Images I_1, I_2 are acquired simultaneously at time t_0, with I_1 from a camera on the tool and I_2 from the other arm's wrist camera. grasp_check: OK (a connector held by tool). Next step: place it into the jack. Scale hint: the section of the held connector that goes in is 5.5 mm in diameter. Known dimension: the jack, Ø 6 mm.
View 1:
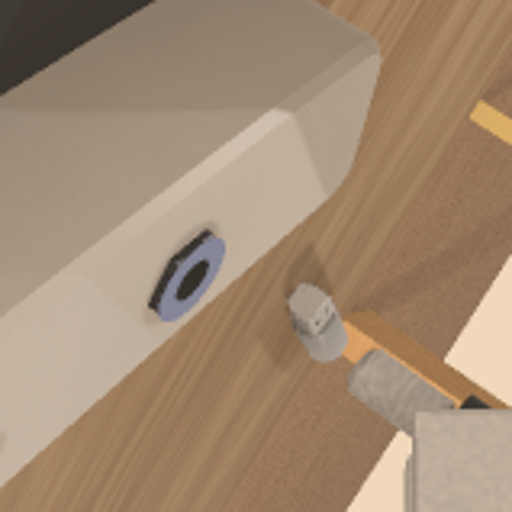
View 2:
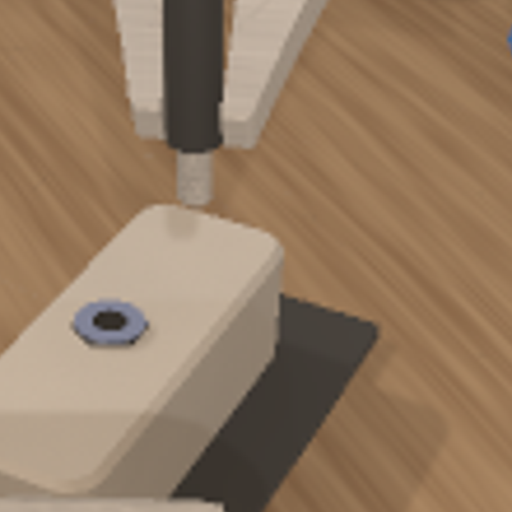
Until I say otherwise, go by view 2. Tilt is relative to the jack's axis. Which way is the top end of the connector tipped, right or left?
It's tipped left.

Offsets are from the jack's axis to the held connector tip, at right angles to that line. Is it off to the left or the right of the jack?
right

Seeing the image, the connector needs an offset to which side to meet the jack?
The left

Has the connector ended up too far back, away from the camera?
No
